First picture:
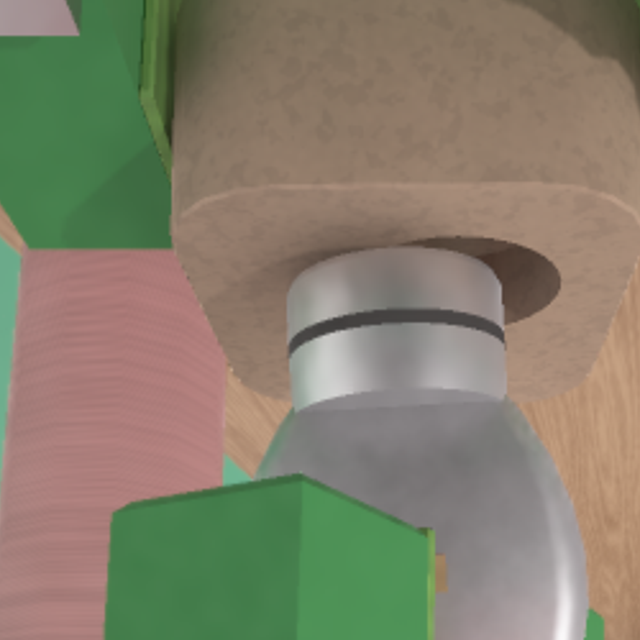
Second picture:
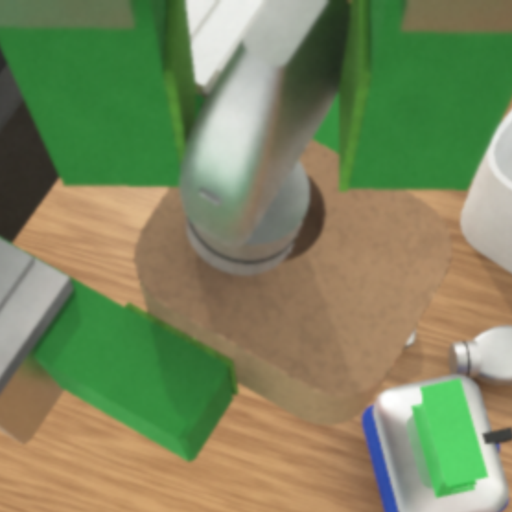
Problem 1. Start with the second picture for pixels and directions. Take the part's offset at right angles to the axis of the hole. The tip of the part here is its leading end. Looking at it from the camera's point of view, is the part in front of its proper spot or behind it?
front
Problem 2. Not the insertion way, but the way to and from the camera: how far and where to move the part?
3.0 mm farther from the camera
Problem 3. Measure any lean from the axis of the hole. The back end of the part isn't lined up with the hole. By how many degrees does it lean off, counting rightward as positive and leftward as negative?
+6°
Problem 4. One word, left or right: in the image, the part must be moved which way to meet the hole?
right
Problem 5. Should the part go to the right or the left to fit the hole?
It should go to the right.
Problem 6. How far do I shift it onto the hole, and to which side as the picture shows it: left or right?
4.0 mm to the right
